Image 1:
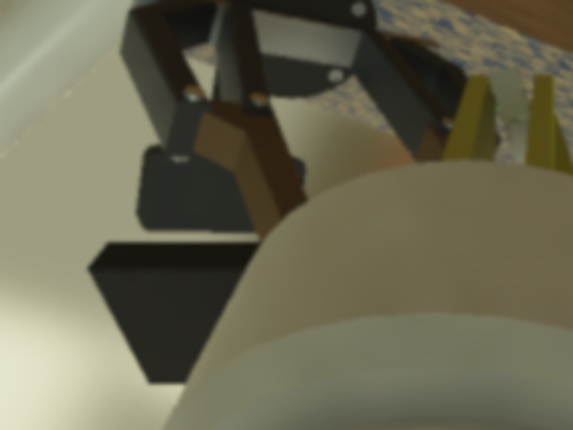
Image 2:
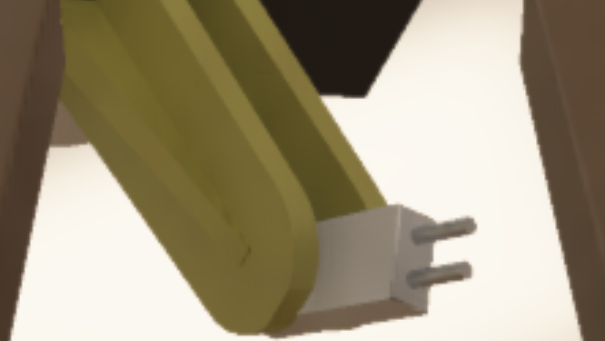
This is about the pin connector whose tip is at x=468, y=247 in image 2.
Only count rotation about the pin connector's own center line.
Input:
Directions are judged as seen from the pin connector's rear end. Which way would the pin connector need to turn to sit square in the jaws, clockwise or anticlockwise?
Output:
clockwise
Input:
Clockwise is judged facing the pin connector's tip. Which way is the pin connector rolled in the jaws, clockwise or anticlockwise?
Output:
clockwise
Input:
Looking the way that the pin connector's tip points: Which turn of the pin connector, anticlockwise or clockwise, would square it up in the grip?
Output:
clockwise
